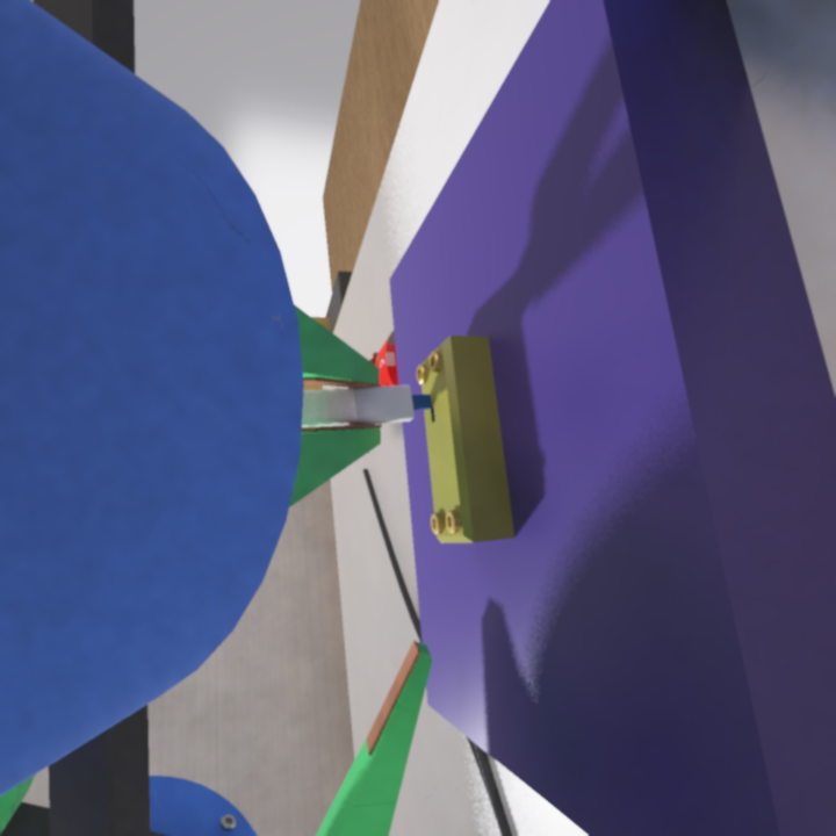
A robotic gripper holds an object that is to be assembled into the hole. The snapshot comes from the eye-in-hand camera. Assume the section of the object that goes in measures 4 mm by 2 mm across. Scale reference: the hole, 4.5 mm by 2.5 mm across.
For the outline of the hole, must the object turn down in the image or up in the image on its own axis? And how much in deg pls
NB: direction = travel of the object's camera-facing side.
Can't tell exactly from this view: somewhere between 6 degrees up and 33 degrees down. I'd look again from closer, or from another side.

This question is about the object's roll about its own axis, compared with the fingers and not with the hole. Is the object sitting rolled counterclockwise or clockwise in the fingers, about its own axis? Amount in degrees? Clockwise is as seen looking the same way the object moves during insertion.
Unclear from this view: somewhere between 11 degrees clockwise and 28 degrees counterclockwise. I'd look again from closer, or from another side.

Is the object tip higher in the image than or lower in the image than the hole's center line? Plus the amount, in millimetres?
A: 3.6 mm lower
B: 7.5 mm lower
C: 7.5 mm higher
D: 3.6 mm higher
D

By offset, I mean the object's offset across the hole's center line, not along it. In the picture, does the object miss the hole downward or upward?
It misses upward in the picture.

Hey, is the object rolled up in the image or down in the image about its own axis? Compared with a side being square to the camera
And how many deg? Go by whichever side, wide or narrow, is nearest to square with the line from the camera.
Unclear from this view: somewhere between 25 degrees up and 14 degrees down. A closer look or another angle would help.

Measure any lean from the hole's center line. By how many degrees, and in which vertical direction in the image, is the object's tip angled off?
3° up

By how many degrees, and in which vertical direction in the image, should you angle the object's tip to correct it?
3° down

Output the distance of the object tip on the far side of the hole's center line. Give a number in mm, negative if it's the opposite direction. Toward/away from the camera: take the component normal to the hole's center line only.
1.0
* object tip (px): (430, 401)
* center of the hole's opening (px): (432, 414)
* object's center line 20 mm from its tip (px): (361, 406)
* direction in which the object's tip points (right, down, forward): [0.95, -0.08, 0.32]

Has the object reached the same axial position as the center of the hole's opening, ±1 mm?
yes
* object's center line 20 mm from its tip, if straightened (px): (361, 402)
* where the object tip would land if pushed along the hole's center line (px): (431, 401)
